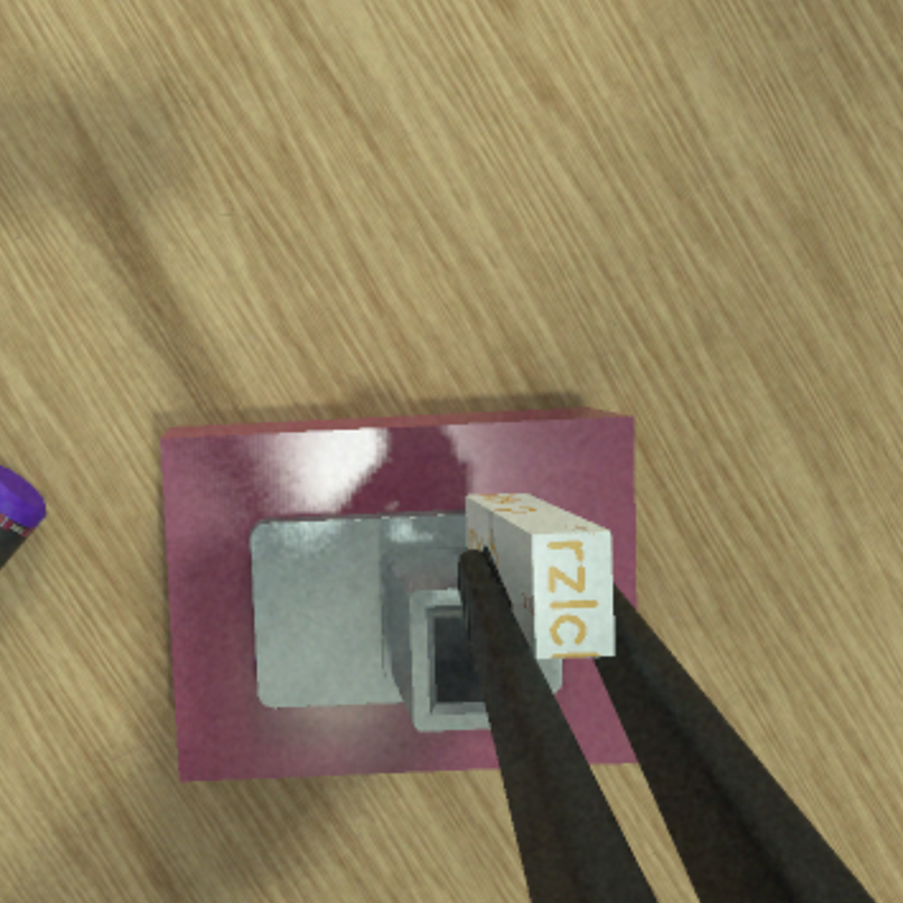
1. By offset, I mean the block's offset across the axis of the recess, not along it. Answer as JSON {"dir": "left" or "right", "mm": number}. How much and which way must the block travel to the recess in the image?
{"dir": "left", "mm": 5.1}
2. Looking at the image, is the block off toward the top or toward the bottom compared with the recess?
It's off toward the top of the image.
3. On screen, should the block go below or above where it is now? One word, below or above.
below
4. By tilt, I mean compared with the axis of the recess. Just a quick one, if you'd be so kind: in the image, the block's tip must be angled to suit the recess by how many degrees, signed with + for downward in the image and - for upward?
-2°
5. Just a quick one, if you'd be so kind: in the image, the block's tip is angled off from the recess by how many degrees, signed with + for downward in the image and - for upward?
+2°
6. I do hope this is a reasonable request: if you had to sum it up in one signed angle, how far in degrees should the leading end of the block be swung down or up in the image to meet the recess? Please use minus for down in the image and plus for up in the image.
+2°
